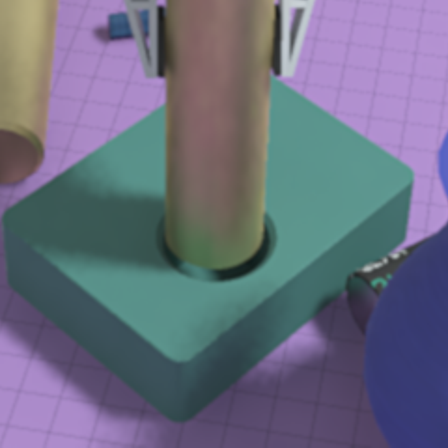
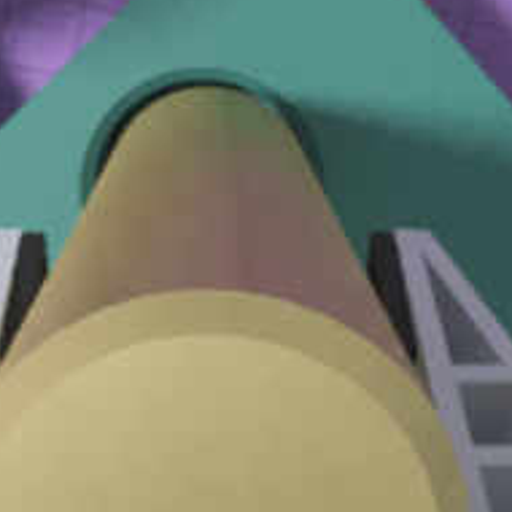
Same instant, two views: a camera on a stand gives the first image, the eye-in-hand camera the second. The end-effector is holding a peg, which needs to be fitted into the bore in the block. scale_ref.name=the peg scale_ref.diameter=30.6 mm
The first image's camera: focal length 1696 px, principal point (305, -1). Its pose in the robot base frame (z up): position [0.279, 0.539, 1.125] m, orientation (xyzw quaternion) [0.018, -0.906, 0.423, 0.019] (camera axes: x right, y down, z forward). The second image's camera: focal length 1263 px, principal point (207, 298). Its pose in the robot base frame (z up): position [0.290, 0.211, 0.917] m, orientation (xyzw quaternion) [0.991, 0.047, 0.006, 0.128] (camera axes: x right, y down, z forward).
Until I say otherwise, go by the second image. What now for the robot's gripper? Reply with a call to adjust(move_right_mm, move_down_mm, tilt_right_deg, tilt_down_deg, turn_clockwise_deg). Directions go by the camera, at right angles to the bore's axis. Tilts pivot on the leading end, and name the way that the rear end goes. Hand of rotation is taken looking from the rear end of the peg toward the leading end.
adjust(-0.9, 1.1, 0, 0, 0)
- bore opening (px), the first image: (216, 236)
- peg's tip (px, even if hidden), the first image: (213, 235)
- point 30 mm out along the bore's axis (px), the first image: (218, 169)
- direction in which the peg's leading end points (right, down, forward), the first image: [-0.05, 0.76, 0.64]
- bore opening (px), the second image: (202, 191)
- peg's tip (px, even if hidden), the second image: (208, 186)
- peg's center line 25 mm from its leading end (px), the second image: (208, 217)
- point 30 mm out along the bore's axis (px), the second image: (202, 231)
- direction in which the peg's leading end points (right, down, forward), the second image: [0.00, -0.25, 0.97]
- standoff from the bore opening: 1.3 mm
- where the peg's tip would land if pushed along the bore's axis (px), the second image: (208, 184)
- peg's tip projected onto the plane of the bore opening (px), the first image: (213, 238)
